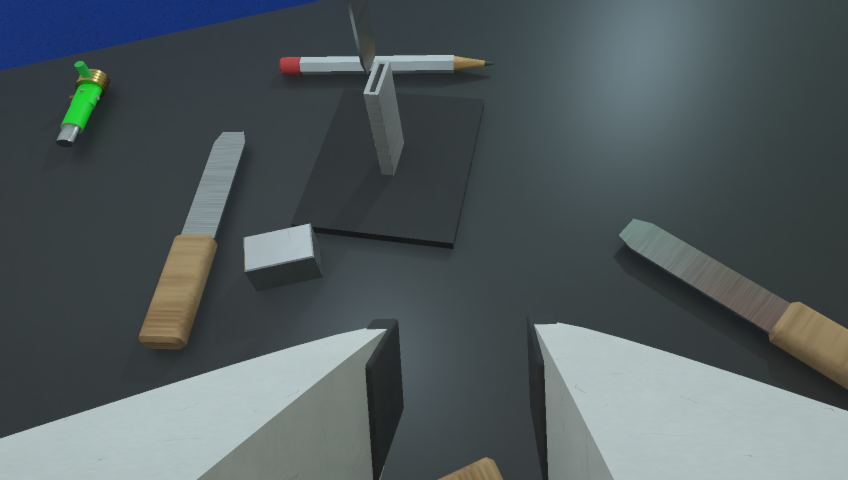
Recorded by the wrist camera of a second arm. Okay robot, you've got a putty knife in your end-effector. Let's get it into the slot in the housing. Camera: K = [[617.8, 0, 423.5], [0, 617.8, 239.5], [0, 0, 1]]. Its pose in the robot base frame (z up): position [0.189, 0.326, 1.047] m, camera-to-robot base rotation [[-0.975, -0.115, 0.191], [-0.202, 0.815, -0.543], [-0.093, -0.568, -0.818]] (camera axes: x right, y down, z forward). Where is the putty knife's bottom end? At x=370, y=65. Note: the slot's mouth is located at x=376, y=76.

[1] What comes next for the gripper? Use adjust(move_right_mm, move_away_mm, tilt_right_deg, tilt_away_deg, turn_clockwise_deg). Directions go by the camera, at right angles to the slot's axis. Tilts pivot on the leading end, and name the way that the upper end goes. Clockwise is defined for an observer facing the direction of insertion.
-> adjust(1.7, -1.7, 0, 0, -1)

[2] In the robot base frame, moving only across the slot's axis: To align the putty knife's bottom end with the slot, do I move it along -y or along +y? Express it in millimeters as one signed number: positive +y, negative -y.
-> 0.9

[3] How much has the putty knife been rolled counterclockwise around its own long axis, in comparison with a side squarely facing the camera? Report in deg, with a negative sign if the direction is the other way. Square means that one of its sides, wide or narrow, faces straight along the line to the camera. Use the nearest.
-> -23

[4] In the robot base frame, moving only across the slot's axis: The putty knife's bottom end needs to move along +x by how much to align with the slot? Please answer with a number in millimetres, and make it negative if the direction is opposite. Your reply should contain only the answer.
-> -2.3

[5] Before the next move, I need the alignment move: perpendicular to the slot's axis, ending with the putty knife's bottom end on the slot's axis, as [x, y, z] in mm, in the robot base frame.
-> [-2.3, 0.9, 0.0]

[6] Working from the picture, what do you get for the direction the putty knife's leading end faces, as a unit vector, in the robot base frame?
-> [0.00, 0.00, -1.00]
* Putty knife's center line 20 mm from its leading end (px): x=362, y=27
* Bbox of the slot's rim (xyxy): [368, 62, 384, 91]
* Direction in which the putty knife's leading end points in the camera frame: [0.09, 0.57, 0.82]
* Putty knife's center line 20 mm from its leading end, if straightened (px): x=362, y=27
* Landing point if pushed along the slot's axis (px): x=372, y=75
